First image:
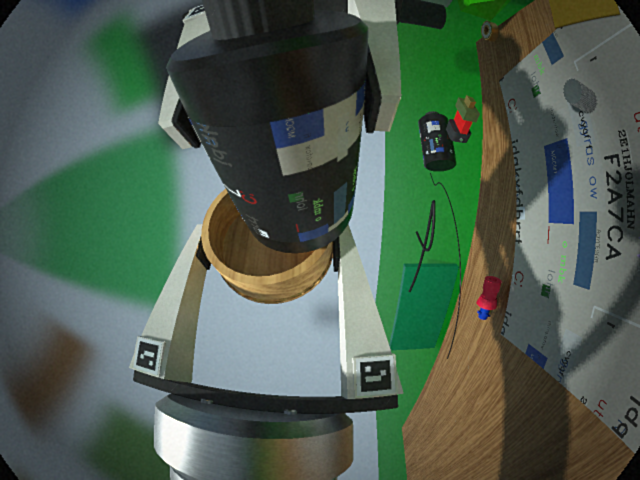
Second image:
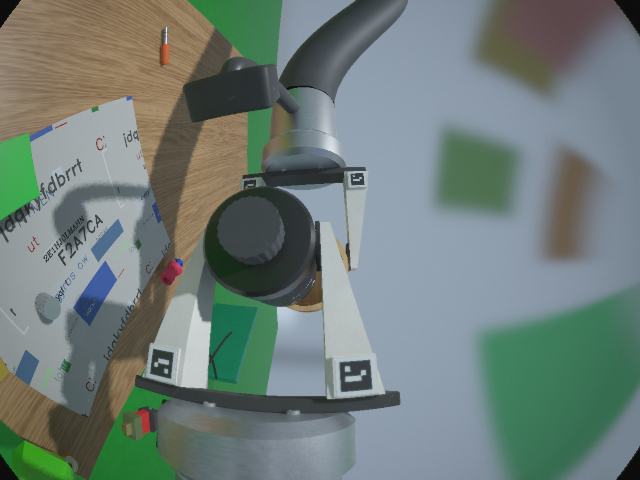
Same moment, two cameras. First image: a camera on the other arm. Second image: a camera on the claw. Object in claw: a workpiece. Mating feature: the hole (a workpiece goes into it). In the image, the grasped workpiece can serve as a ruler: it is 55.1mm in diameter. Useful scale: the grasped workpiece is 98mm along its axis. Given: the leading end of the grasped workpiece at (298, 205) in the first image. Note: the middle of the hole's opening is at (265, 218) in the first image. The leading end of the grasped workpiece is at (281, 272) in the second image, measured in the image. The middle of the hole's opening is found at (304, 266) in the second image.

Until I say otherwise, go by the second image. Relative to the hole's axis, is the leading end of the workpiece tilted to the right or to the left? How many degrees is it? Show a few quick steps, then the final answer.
Leading end at (281, 272)
50 mm back along its center line: (269, 256)
If it were straight, that would be at (265, 259)
The difference has a component of 4.5 px to the right
At about 1.61 px/mm, that's 4.5 / 1.61 = 2.8 mm
Its rear end leans asin(2.8 / 50) = 3° that way, so its leading end points to the left
Answer: 3° left
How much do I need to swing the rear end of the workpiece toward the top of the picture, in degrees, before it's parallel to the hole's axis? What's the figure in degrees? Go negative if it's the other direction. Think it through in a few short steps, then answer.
Leading end at (281, 272)
50 mm back along its center line: (269, 256)
If it were straight, that would be at (265, 259)
The difference has a component of 3.5 px toward the top of the picture
At about 1.64 px/mm, that's 3.5 / 1.64 = 2.1 mm
Its rear end leans asin(2.1 / 50) = 2° that way, so its leading end points toward the bottom of the picture
Answer: -2
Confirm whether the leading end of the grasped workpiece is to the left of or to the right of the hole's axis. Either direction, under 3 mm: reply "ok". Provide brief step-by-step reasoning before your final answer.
Leading end at (281, 272), hole at (304, 266)
Gap along the axis ≈ 4.1 mm
Pushed straight in, it lands at (282, 273)
Its miss has a component of 21.2 px to the left
Scale that way ≈ 1.22 px/mm
Offset = 21.2 / 1.22 = 17.4 mm
Answer: Left
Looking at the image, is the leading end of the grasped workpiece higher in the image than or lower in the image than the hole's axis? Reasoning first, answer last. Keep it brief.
Leading end at (281, 272), hole at (304, 266)
Gap along the axis ≈ 4.1 mm
Pushed straight in, it lands at (282, 273)
Its miss has a component of 6.9 px toward the bottom of the picture
Scale that way ≈ 1.21 px/mm
Offset = 6.9 / 1.21 = 5.7 mm
Answer: Lower
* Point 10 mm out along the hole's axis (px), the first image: (261, 206)
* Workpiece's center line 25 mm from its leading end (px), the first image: (291, 171)
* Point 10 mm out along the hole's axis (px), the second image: (302, 264)
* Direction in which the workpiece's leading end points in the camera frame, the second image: [0.00, 0.32, 0.95]
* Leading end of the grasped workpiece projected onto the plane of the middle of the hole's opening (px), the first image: (299, 210)
